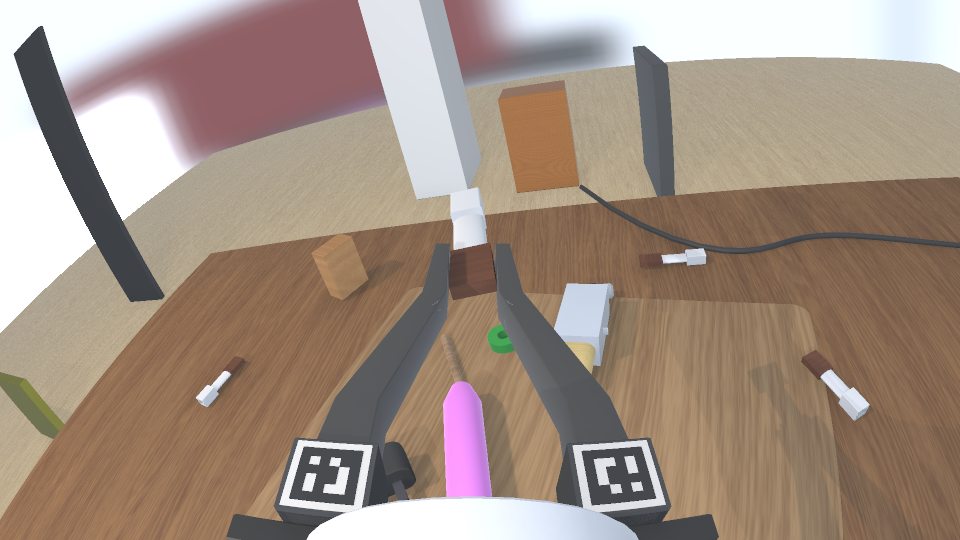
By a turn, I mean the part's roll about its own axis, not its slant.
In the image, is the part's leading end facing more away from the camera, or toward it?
away
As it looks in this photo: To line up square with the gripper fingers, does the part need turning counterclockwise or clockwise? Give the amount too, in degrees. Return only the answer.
13 degrees clockwise
